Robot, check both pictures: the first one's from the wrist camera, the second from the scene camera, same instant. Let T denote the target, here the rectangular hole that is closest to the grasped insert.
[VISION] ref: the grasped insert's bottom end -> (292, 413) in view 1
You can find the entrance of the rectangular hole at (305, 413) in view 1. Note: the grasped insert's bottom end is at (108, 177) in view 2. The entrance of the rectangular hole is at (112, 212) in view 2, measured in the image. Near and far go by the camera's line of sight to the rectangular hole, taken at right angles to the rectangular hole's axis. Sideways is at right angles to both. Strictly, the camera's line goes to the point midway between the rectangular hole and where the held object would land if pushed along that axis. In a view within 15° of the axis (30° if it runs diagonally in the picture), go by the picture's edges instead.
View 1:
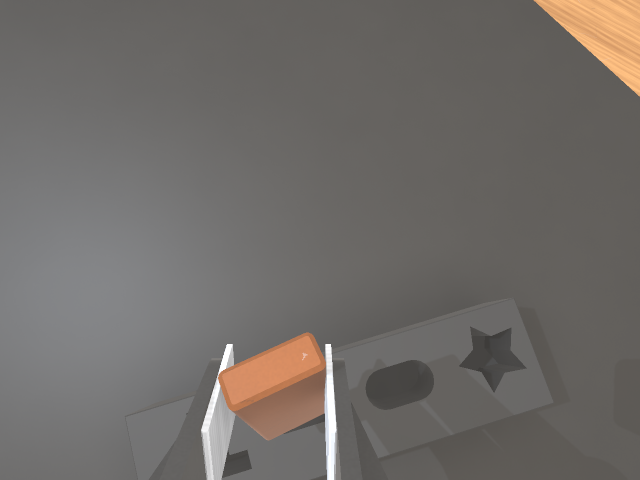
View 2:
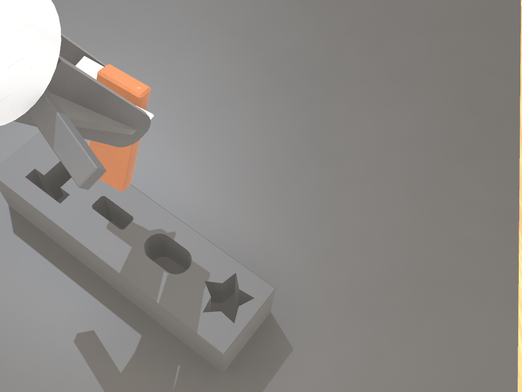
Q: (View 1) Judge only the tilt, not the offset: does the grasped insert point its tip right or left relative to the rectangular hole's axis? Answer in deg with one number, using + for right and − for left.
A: +1
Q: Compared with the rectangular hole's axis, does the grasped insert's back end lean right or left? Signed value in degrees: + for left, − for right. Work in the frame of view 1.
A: +1
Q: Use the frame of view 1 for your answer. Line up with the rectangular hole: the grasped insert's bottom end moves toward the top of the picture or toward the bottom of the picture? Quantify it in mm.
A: 5 mm down
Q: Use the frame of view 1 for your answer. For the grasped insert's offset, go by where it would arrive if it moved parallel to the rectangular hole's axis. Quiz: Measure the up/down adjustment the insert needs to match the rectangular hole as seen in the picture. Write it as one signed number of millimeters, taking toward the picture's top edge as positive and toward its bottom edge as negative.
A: -5 mm
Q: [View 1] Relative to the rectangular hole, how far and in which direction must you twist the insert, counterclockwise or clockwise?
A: Twist it 9° clockwise.
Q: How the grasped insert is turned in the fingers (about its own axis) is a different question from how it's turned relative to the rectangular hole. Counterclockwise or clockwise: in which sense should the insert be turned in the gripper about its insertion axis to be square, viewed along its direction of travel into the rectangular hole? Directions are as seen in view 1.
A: Clockwise
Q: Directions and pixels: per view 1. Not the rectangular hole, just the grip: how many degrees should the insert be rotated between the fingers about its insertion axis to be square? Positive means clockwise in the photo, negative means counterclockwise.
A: 25°
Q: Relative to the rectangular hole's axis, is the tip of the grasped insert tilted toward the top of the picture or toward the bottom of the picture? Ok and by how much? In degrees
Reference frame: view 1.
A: 17° down
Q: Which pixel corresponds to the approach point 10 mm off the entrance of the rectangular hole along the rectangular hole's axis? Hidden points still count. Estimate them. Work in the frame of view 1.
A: (305, 417)
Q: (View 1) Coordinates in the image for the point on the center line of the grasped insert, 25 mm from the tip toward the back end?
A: (286, 402)
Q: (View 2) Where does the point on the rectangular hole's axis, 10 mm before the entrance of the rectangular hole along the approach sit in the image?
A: (110, 204)
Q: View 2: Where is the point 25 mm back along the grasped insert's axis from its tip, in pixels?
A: (113, 146)
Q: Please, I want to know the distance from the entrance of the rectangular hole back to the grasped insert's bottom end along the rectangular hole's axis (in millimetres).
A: 29
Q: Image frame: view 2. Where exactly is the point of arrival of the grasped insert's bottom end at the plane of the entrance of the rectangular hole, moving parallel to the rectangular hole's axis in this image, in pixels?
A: (115, 203)
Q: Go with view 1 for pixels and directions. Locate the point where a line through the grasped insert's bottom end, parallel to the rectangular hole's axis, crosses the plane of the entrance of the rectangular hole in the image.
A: (296, 402)
